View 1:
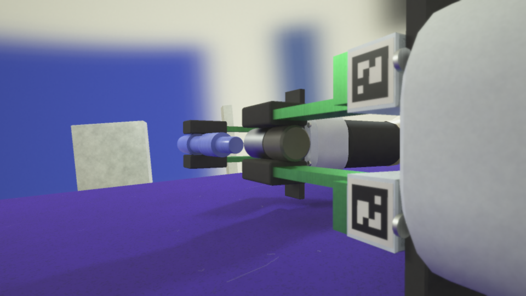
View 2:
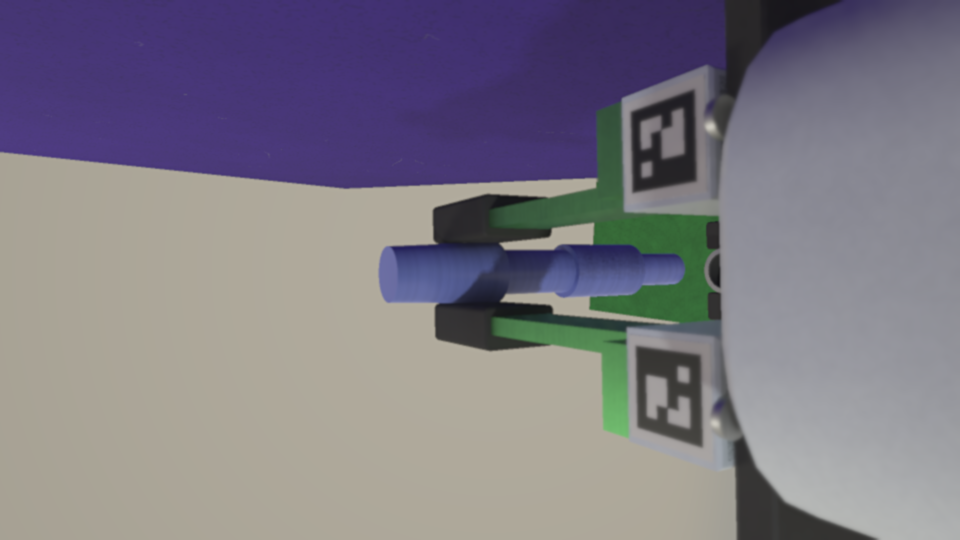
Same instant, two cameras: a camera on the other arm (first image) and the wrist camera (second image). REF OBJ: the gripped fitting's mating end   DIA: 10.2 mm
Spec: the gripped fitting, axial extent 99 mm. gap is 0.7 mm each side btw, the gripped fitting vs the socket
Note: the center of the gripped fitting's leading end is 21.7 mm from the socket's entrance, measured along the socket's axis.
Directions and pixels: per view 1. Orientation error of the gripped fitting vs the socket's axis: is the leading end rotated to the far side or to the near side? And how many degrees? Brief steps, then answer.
Leading end at x=236, y=145
50 mm back along its center line: x=206, y=144
If it were straight, that would be at x=209, y=144
The difference has a component of 3.4 px to the near side
At about 1.35 px/mm, that's 3.4 / 1.35 = 2.5 mm
Its back end leans asin(2.5 / 50) = 3° that way, so its leading end points to the far side
Answer: 3° to the far side
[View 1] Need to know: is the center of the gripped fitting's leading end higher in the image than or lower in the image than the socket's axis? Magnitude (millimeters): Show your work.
Leading end at x=236, y=145, socket at x=257, y=143
Gap along the axis ≈ 21.7 mm
Pushed straight in, it lands at x=252, y=145
Its miss has a component of 1.9 px toward the bottom of the picture
Scale that way ≈ 1.89 px/mm
Offset = 1.9 / 1.89 = 1.0 mm
Answer: 1.0 mm lower
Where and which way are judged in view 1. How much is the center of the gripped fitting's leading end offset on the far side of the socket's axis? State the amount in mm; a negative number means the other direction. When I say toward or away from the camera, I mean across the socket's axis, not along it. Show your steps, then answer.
Leading end at x=236, y=145, socket at x=257, y=143
Gap along the axis ≈ 21.7 mm
Pushed straight in, it lands at x=252, y=145
Its miss has a component of 5.0 px to the near side
Scale that way ≈ 1.71 px/mm
Offset = 5.0 / 1.71 = 2.9 mm
Answer: -2.9
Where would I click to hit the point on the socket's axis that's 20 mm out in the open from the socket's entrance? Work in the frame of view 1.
x=242, y=143
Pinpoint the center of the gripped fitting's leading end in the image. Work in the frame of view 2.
x=673, y=268
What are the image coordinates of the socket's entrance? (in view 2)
x=723, y=270
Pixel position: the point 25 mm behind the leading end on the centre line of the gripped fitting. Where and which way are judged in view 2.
x=615, y=269
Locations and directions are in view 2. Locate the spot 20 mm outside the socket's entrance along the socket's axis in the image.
x=684, y=271
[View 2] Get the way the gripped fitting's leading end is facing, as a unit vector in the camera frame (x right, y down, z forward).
[0.87, -0.01, 0.49]
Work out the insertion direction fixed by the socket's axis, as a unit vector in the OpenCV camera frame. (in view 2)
[0.85, -0.01, 0.53]
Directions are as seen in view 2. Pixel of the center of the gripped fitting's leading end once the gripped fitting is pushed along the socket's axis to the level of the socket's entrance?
x=716, y=268
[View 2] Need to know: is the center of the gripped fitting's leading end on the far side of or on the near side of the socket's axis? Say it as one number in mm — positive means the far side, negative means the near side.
3.0
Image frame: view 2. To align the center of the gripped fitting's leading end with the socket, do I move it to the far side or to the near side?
Near side
